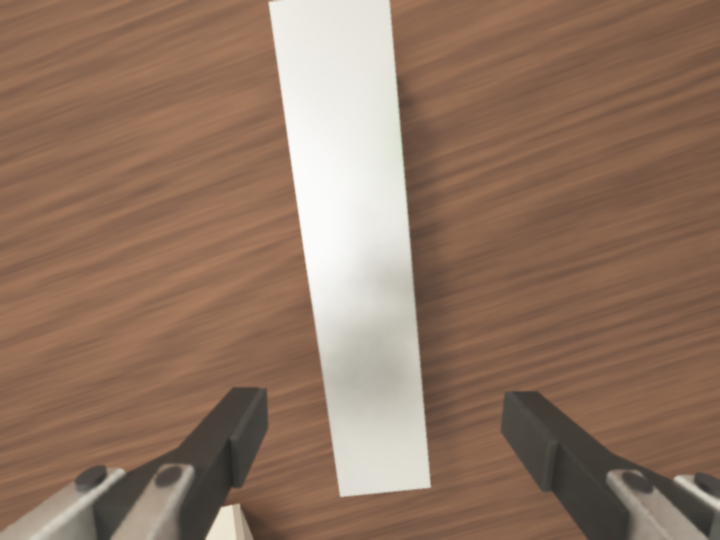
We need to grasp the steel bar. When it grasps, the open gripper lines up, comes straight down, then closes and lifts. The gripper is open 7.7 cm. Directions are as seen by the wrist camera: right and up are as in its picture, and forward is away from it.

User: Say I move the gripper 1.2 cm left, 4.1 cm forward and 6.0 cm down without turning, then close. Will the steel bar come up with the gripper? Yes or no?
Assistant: No

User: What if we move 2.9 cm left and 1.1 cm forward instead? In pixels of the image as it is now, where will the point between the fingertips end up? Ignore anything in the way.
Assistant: [303, 394]

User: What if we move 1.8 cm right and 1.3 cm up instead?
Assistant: [440, 371]

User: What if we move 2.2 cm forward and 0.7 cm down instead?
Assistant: [380, 399]

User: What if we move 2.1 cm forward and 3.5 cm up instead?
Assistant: [380, 298]

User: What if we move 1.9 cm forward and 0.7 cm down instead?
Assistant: [380, 402]
